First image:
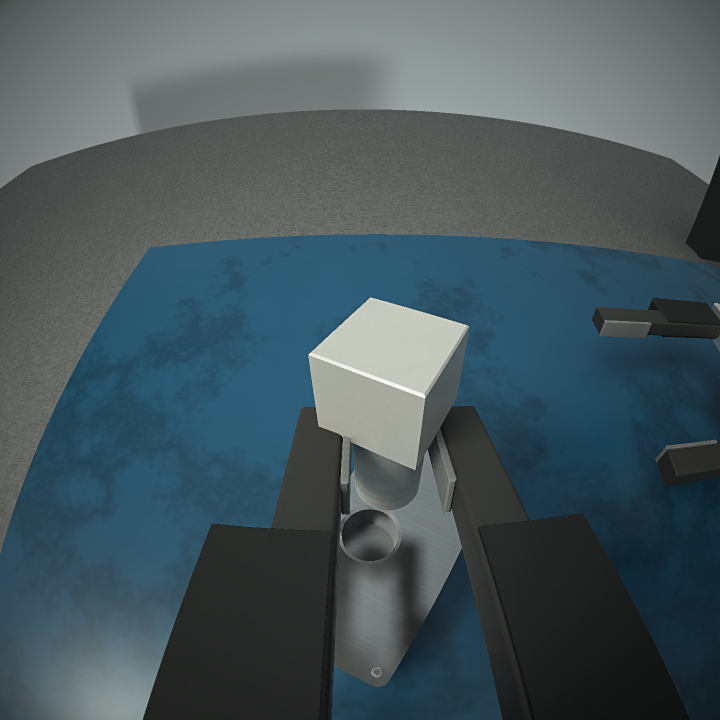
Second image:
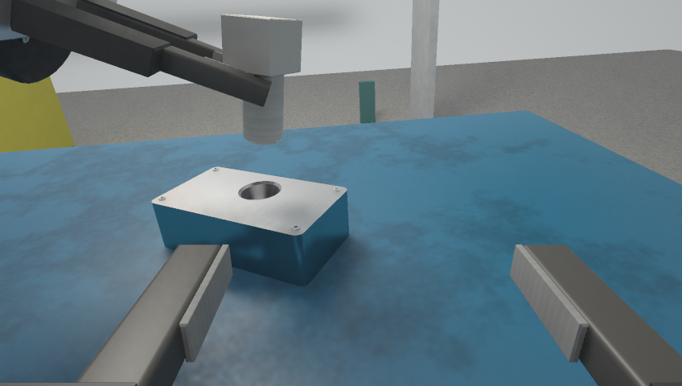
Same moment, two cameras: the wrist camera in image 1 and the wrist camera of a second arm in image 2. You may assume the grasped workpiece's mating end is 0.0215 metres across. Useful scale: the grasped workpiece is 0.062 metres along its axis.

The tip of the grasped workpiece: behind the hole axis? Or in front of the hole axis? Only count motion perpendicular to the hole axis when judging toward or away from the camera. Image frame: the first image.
behind
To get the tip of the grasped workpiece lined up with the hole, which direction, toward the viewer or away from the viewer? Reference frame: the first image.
toward
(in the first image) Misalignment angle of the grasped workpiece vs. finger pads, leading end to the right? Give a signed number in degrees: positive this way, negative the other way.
2
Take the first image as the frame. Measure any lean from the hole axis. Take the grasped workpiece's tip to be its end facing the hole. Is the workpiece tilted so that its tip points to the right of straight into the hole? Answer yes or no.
yes
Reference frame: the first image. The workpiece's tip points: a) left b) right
b
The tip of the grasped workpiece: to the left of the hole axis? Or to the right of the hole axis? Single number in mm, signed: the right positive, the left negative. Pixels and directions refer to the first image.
4.1
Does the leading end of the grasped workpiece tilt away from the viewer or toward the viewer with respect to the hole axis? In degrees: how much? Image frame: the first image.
toward, 7°
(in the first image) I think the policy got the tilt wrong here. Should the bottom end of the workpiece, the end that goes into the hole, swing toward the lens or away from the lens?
away
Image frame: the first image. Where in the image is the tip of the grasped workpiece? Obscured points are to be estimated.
(387, 485)
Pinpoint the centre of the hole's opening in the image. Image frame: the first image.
(369, 533)
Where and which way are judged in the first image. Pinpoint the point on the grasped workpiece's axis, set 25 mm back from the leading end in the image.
(389, 440)
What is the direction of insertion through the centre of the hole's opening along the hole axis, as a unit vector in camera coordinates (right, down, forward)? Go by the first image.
[0.00, 0.69, 0.73]
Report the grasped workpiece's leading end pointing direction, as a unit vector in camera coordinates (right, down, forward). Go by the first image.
[0.03, 0.78, 0.63]
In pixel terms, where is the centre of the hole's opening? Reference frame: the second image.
(260, 190)
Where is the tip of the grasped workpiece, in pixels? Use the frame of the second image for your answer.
(263, 139)
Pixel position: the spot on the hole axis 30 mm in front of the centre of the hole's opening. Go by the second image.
(252, 142)
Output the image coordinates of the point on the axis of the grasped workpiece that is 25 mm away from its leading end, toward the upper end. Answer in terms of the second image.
(263, 93)
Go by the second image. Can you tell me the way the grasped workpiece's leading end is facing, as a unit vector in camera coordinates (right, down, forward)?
[-0.08, 0.91, 0.41]
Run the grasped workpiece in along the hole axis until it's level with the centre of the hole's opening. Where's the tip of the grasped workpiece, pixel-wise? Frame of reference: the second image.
(270, 192)
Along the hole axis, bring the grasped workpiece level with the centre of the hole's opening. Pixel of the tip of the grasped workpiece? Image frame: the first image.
(382, 517)
